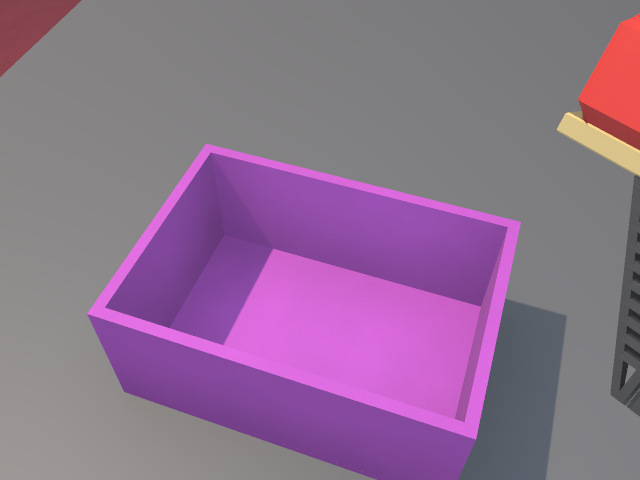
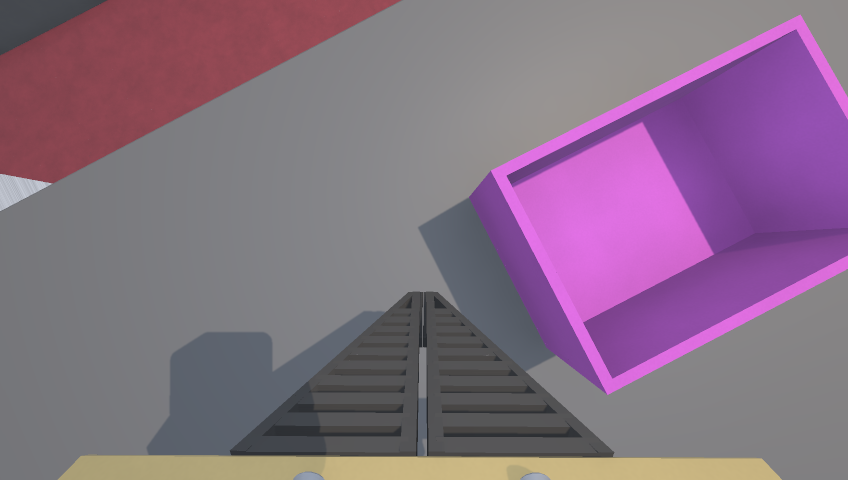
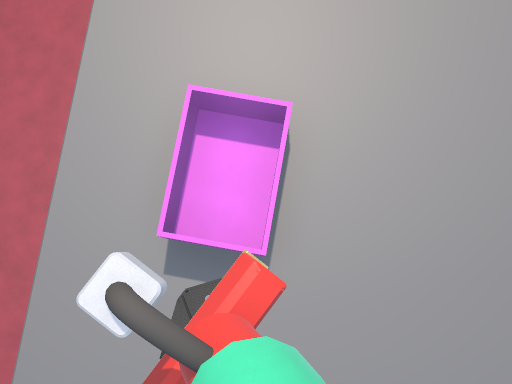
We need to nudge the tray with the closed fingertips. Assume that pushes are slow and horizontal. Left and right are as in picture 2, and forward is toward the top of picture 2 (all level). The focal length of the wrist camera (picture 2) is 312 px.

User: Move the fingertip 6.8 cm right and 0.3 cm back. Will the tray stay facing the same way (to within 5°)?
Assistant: No.

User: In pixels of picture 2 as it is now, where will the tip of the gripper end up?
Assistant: [613, 304]

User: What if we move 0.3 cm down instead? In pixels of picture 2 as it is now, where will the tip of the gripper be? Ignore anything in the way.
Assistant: [423, 295]

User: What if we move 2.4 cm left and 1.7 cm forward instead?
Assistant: [356, 250]

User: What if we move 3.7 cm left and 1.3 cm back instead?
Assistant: [319, 333]
